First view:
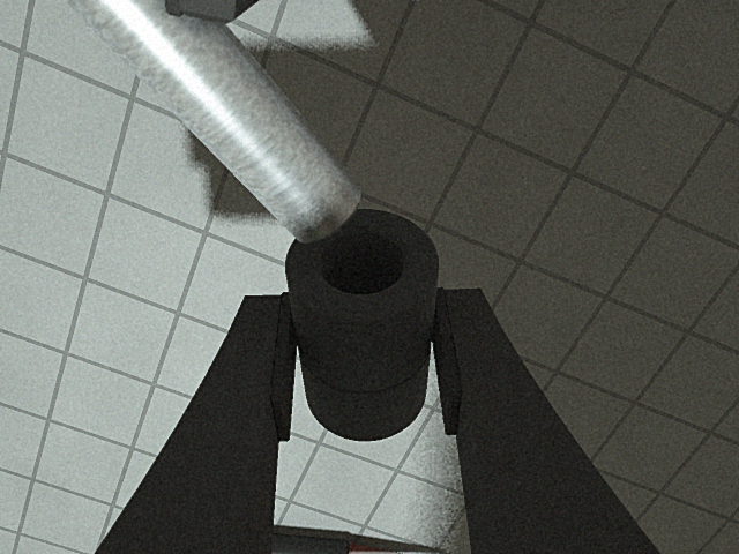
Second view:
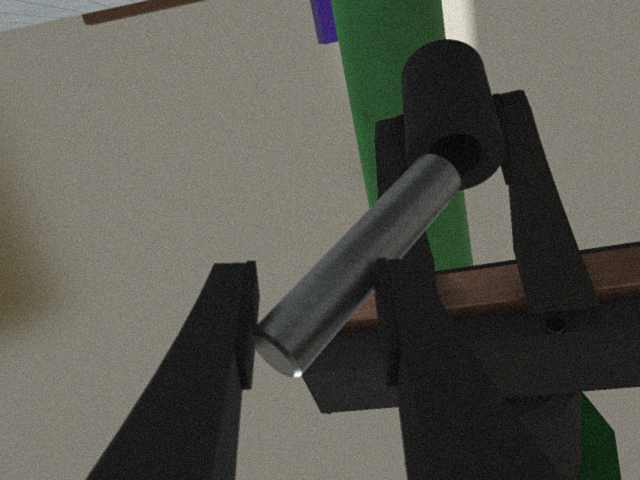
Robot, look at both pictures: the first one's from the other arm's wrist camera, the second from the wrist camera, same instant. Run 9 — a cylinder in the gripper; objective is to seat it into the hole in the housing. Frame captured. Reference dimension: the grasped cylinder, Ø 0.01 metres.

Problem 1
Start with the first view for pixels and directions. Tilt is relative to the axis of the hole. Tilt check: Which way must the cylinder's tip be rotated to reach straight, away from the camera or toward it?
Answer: The tip must be rotated 10° away from the camera.
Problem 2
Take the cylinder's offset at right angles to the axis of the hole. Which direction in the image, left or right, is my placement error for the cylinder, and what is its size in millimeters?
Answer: Left, 3.5 mm
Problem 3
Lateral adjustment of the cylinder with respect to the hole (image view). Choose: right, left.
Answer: Right
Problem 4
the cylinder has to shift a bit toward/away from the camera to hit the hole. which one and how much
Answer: toward, 1.8 mm
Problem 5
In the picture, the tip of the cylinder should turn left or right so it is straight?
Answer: left
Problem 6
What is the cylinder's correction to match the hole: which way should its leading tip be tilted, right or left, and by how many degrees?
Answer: Left, 34 degrees
